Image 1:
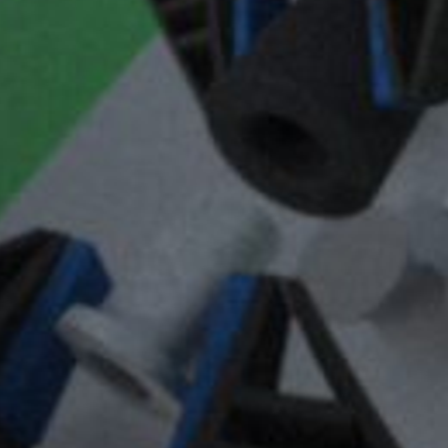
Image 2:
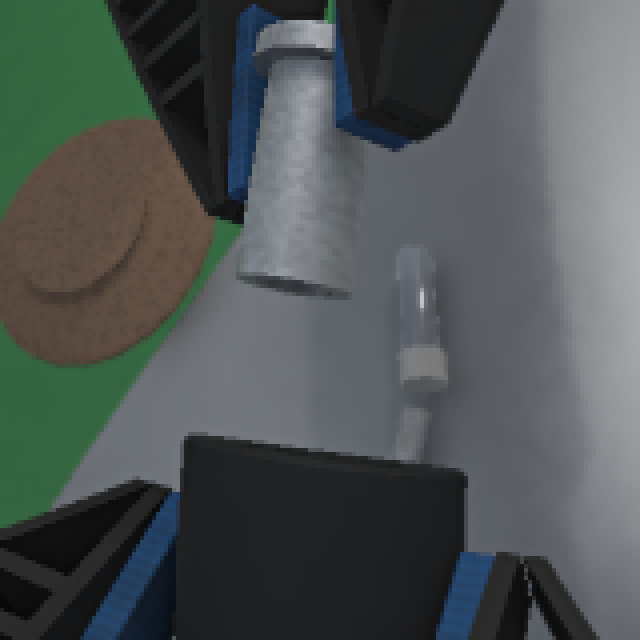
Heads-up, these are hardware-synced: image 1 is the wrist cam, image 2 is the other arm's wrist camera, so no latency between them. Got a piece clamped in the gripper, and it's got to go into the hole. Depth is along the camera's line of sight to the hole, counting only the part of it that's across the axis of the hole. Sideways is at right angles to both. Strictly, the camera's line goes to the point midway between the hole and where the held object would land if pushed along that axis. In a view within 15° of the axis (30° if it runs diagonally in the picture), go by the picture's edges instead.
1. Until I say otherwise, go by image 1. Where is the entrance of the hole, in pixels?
(285, 152)
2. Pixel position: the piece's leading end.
(239, 222)
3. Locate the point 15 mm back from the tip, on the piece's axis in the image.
(141, 346)
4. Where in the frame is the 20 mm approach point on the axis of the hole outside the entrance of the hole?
(173, 295)
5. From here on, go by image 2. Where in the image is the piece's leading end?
(293, 287)
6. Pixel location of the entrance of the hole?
(325, 455)
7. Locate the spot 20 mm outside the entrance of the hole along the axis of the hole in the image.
(350, 182)
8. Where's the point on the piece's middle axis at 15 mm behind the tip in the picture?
(321, 93)
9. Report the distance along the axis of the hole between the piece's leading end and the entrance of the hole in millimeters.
11.6 mm
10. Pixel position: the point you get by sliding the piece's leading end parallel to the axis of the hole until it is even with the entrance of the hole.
(279, 448)
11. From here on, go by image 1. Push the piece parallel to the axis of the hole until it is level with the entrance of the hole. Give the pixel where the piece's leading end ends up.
(301, 141)
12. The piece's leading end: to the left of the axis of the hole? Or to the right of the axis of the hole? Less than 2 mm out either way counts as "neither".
neither
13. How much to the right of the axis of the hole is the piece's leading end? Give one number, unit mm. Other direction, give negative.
0.5
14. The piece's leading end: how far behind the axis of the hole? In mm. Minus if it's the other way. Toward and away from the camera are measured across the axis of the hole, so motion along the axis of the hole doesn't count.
-3.2
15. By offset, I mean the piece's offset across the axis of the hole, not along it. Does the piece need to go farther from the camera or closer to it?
Farther from the camera, by 3.2 mm.
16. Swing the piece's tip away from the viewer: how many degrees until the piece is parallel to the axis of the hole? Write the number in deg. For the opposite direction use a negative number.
0
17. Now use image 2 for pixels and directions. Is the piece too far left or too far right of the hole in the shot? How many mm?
Left, 3.2 mm
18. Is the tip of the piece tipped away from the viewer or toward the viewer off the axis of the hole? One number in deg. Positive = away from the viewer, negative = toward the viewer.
0
